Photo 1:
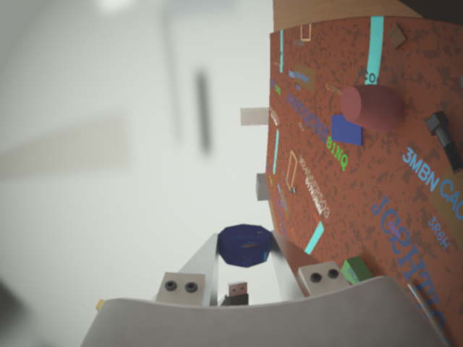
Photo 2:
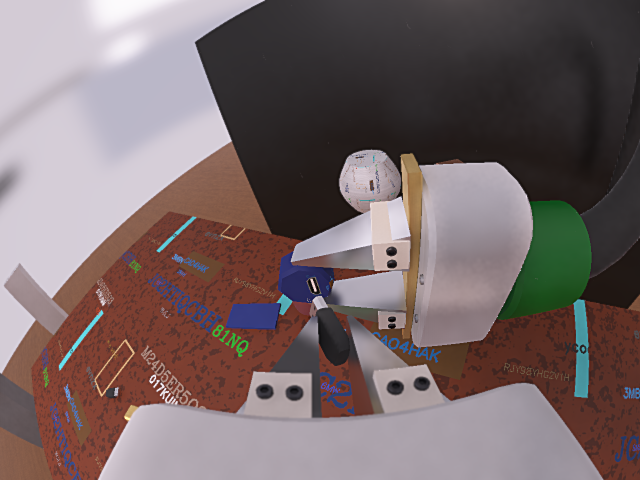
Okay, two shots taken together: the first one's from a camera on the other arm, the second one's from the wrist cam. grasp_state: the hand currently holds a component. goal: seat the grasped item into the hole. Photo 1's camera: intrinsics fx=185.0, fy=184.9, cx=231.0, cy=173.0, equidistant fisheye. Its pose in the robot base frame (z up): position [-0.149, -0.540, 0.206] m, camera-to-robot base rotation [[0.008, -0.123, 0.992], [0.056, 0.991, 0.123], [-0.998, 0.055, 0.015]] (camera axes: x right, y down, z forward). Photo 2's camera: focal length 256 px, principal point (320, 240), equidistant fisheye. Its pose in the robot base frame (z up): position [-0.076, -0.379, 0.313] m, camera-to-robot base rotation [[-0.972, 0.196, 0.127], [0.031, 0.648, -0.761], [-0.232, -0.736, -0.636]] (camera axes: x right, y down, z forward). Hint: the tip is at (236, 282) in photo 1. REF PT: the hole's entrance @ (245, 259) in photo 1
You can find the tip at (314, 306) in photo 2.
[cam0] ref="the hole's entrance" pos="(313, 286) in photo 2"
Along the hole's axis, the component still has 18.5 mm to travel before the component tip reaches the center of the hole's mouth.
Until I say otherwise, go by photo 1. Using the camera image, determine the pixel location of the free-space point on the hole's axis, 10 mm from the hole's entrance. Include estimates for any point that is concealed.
(245, 271)

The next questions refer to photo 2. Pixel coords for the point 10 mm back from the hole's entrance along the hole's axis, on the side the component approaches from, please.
(313, 300)

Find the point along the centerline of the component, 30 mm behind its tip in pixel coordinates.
(339, 352)

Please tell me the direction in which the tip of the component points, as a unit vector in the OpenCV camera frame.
[-0.37, -0.51, 0.78]

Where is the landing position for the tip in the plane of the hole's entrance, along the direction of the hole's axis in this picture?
(314, 279)

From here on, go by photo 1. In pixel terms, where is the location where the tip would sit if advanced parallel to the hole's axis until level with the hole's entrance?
(236, 261)

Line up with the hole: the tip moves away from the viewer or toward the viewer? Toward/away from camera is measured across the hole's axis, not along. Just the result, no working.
Away

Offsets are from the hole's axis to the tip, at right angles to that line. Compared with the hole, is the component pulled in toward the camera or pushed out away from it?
Pulled in

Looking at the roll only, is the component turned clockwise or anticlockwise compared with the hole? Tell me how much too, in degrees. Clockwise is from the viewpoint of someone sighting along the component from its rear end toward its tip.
Clockwise, 25°

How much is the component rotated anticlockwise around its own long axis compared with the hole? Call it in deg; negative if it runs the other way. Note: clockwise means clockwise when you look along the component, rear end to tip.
-25

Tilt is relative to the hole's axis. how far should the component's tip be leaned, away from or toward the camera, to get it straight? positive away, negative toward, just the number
-21°

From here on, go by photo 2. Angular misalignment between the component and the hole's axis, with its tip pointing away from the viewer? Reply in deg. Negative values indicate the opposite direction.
6

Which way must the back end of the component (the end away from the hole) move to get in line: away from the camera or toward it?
Away from the camera
